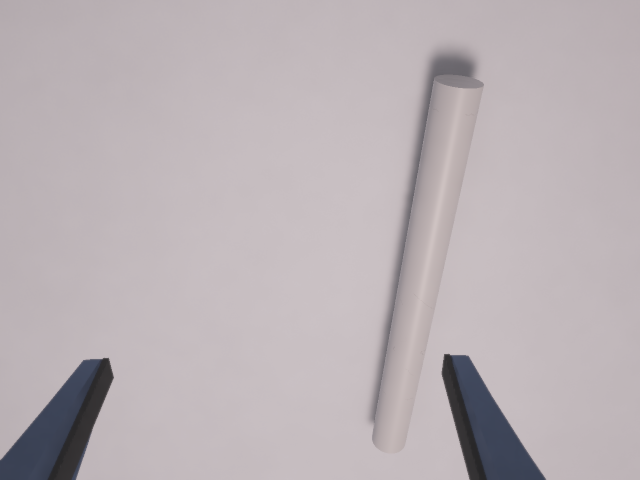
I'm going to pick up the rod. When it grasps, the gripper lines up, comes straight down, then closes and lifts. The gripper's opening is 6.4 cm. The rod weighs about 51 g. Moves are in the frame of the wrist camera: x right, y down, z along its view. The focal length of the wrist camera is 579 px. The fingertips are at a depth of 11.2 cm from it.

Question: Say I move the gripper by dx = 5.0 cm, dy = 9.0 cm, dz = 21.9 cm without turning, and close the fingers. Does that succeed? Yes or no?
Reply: No

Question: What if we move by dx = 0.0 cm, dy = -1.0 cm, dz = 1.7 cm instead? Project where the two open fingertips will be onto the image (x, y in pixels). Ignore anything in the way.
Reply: (139, 307) and (426, 303)

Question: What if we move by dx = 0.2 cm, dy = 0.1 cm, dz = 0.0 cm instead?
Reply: (122, 370) and (452, 367)

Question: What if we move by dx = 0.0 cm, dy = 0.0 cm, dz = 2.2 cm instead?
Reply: (145, 346) and (421, 343)
